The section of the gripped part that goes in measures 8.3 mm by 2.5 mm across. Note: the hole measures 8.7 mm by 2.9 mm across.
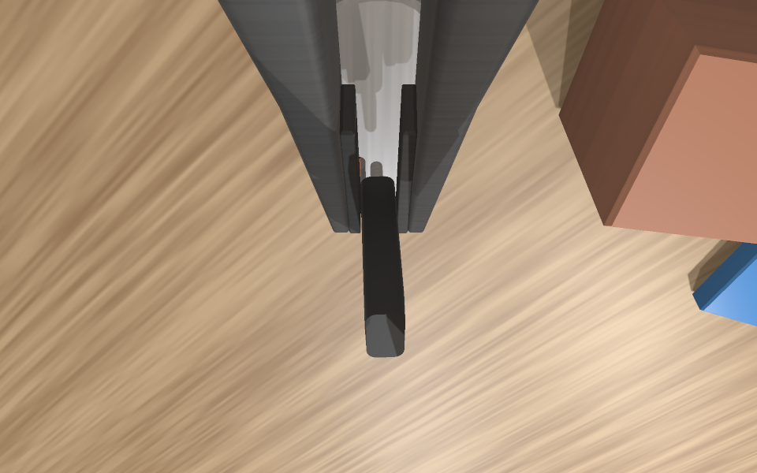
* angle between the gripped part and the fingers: 63°
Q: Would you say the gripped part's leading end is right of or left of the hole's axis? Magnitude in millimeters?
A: right, 4 mm
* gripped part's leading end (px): [376, 176]
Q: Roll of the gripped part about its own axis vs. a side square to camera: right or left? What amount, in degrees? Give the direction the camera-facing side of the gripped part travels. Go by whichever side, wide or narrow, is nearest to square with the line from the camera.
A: right, 3°
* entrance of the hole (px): [359, 172]
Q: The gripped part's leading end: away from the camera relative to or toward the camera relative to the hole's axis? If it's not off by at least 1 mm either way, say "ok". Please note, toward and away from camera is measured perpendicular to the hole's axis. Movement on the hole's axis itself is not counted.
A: toward
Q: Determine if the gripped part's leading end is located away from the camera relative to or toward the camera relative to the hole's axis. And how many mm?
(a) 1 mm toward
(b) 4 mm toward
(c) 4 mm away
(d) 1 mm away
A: b
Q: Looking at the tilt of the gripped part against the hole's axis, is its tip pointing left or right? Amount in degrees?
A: 0°
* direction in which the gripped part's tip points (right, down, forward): [-0.04, -0.67, 0.74]
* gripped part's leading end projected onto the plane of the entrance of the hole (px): [375, 157]
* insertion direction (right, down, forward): [-0.04, -0.67, 0.74]
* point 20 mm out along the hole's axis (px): [360, 232]
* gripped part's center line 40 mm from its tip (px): [384, 319]
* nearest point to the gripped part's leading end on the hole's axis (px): [359, 192]
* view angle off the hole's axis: 37°
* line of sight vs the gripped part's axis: 37°
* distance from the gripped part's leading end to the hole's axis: 5 mm
